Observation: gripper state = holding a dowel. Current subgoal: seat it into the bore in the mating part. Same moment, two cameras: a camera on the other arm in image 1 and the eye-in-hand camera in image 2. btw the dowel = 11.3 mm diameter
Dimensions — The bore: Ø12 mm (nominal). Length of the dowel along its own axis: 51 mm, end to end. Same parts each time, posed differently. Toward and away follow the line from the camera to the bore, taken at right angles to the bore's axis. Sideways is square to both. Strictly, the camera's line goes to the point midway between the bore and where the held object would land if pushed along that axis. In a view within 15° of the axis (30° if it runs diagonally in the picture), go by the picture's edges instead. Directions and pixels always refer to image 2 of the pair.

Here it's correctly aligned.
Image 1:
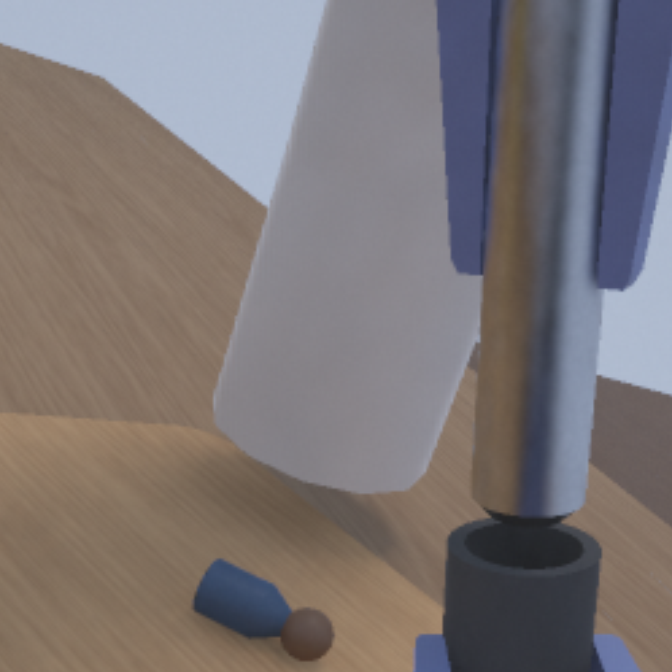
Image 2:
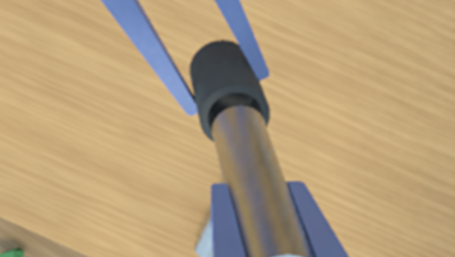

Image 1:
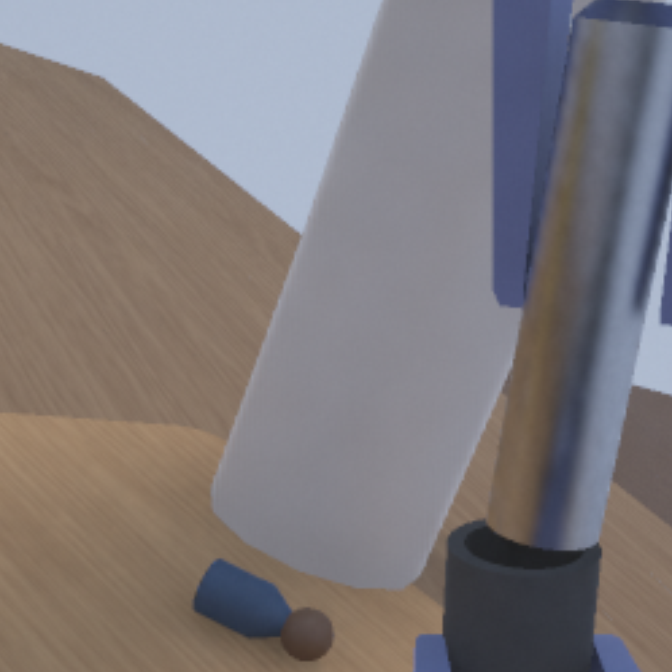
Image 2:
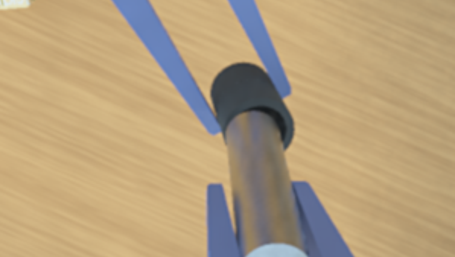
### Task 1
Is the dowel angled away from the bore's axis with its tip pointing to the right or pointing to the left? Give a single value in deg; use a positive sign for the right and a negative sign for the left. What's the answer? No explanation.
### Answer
6

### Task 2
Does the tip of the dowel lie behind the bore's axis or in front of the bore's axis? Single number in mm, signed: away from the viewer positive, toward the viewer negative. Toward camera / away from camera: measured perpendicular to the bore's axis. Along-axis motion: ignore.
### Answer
-1.0
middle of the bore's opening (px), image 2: (259, 131)
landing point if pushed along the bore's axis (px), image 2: (251, 130)
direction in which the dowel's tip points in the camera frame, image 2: [0.07, -0.42, 0.90]

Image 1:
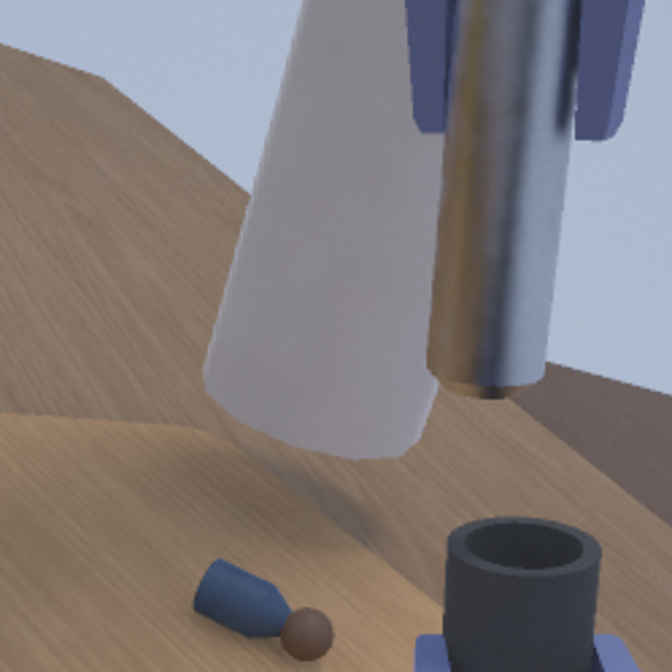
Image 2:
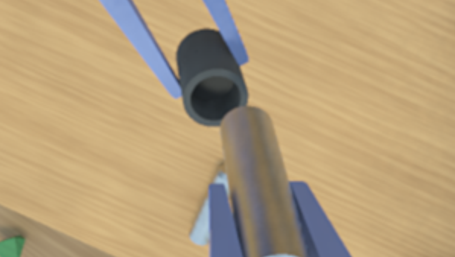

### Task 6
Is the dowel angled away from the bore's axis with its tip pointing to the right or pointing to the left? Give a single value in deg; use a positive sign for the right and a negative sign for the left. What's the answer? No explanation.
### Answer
2

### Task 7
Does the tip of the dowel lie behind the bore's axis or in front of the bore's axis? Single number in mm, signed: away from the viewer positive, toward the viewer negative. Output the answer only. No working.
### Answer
-1.2
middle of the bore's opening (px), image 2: (215, 98)
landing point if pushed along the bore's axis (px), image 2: (235, 88)
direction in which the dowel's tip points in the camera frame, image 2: [0.03, -0.48, 0.87]

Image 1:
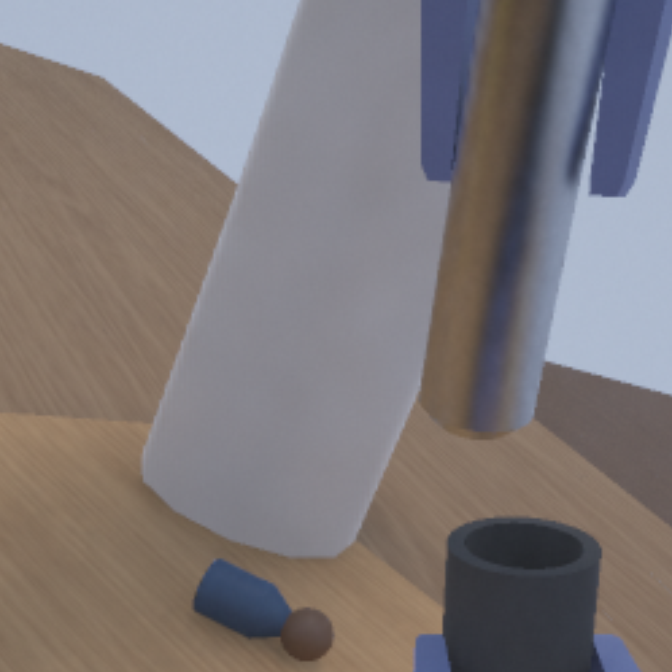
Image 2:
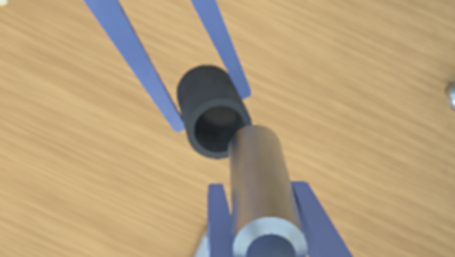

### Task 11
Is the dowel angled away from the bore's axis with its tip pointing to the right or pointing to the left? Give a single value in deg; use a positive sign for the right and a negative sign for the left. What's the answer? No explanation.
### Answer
6
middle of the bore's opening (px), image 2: (219, 129)
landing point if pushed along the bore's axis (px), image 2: (244, 123)
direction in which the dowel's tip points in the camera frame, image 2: [0.11, -0.28, 0.96]

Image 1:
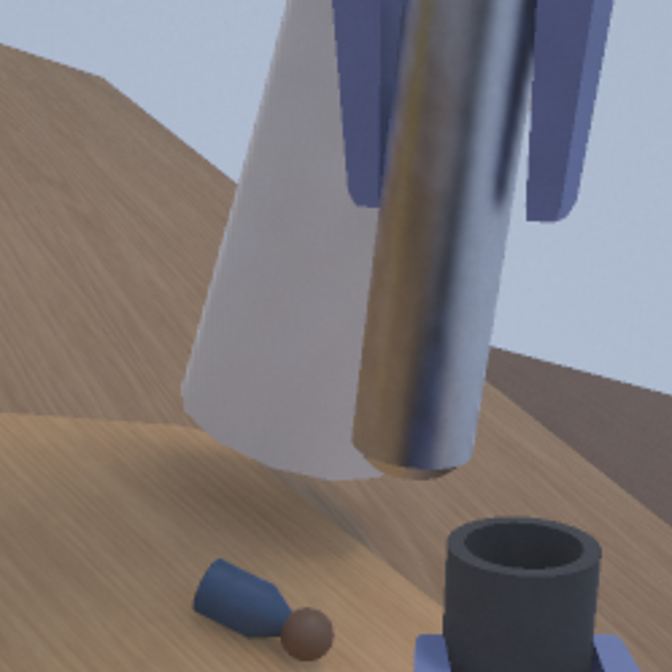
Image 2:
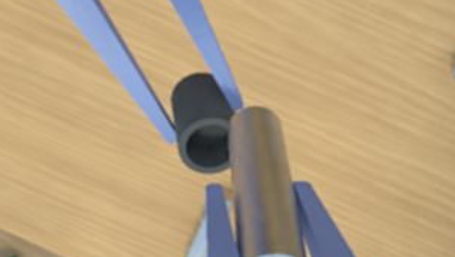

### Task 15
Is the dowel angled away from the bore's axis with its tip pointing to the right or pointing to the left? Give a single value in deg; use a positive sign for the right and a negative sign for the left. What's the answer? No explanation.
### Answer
6

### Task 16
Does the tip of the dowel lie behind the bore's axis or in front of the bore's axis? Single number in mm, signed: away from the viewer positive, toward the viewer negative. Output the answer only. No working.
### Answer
-9.8
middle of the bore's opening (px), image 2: (210, 146)
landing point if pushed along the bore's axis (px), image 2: (246, 99)
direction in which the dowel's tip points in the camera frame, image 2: [0.08, -0.48, 0.87]

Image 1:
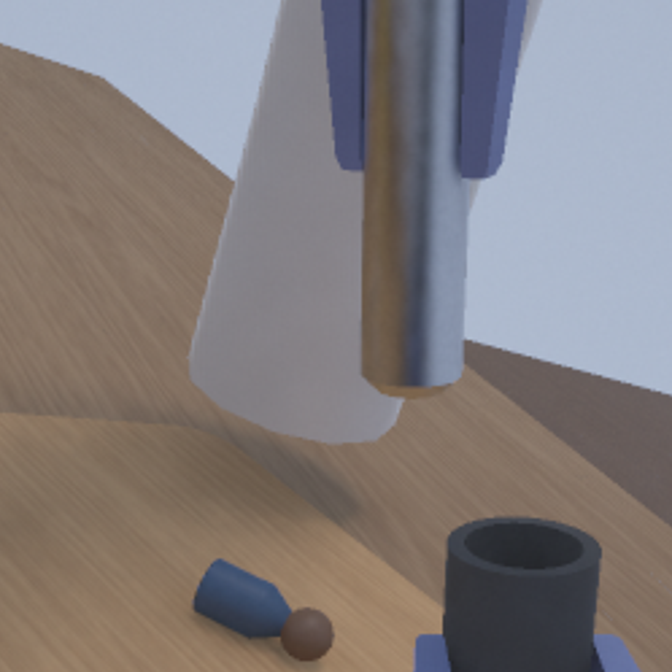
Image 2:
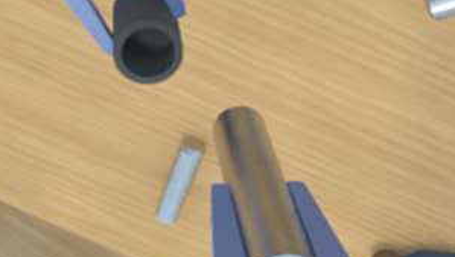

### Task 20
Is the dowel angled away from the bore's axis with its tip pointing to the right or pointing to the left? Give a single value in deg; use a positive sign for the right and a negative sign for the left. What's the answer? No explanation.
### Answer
0

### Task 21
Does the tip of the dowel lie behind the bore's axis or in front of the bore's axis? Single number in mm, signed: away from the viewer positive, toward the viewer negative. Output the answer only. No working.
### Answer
15.7
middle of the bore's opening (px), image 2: (148, 53)
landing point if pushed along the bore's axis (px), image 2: (230, 100)
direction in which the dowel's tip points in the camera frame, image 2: [-0.03, -0.48, 0.87]
